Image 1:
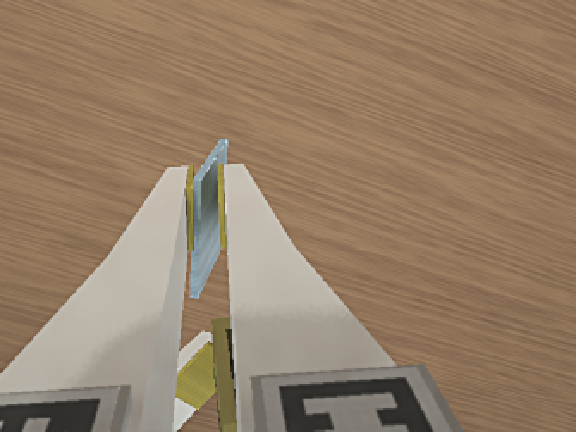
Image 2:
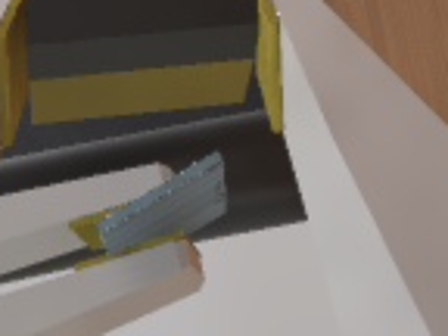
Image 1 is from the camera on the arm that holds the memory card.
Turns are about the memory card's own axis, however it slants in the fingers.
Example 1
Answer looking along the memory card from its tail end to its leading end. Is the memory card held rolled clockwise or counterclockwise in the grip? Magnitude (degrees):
Clockwise, 17°
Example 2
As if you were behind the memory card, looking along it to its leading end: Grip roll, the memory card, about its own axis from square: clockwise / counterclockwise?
Clockwise
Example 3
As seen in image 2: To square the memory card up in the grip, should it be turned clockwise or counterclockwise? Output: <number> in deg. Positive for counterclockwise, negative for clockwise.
-17
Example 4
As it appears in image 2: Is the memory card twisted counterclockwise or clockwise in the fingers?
Counterclockwise
